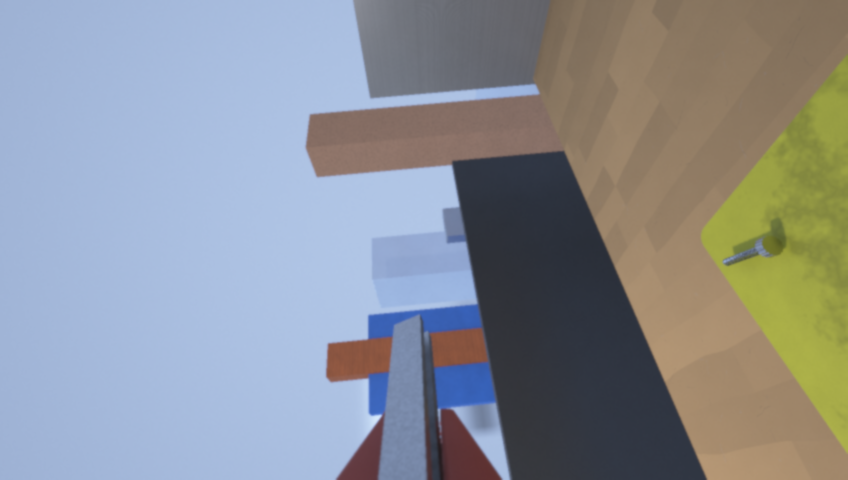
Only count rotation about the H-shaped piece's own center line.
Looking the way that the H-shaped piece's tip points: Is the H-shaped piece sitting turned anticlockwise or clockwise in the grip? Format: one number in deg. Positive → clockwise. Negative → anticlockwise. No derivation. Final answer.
-23

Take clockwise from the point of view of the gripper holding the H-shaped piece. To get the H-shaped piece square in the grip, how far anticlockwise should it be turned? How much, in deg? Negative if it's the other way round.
-23

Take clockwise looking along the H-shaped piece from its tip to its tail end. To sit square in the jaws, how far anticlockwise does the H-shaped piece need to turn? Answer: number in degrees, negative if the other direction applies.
23
